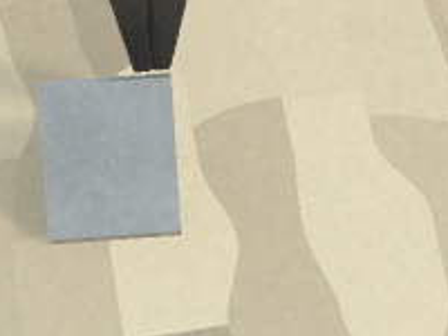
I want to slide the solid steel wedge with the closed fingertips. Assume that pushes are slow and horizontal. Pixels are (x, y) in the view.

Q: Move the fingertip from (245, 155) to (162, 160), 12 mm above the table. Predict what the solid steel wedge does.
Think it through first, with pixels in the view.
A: In the view, it goes mostly left.
The center of mass is at (109, 156). Projected to the push's height, it's at (109, 161).
The push's line passes through the center of mass.
Pushing left, through the center of mass, slides it with almost no turn.
Answer: It slides along with almost no turn.
